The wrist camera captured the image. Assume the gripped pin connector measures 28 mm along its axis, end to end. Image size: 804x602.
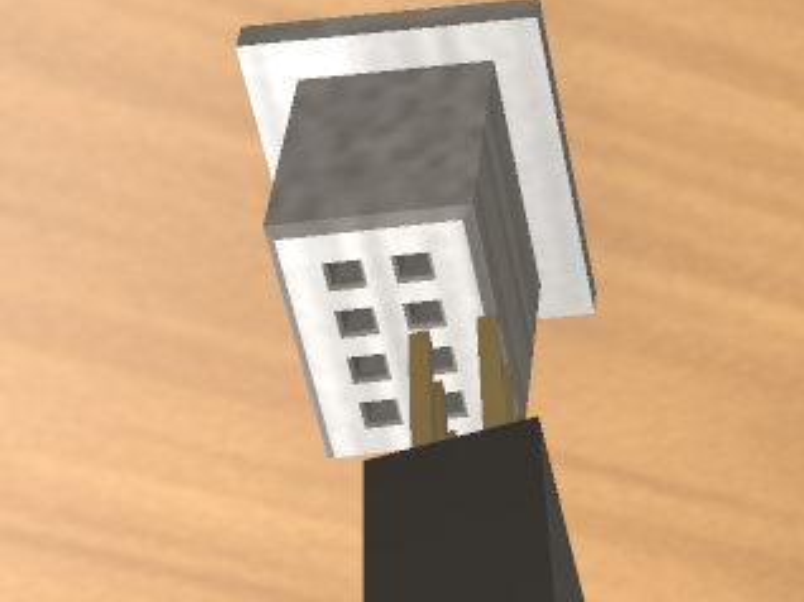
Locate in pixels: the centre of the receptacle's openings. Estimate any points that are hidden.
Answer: [397, 342]

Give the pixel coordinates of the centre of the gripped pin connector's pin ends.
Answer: [474, 406]

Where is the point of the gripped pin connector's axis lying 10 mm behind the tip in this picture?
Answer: [484, 592]

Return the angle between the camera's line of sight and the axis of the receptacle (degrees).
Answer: 46

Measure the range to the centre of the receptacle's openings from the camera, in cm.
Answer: 11.2 cm

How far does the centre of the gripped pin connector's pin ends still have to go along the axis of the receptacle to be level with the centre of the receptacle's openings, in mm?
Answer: 2 mm

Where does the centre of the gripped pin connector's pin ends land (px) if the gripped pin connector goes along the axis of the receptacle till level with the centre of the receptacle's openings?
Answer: [478, 373]

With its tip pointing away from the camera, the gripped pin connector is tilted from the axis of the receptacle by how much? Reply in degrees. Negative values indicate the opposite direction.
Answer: 8

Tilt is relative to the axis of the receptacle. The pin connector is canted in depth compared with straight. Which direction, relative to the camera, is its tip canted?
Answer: Away from the camera

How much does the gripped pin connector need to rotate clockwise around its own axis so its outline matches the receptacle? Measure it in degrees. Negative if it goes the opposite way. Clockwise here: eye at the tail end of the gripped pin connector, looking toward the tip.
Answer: 2

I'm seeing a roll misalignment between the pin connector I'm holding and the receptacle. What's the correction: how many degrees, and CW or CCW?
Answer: 2° CW

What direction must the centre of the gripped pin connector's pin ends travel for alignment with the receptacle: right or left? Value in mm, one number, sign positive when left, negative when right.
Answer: 3

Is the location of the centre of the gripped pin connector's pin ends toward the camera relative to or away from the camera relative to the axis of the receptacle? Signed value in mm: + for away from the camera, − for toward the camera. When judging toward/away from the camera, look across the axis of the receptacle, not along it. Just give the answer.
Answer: 1

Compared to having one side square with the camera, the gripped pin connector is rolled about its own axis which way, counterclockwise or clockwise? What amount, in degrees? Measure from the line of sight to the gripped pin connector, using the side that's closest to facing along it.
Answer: 9 degrees counterclockwise

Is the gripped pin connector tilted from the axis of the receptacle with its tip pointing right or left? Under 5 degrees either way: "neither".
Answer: left

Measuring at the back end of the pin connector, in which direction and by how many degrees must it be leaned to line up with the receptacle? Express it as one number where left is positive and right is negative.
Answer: +7°
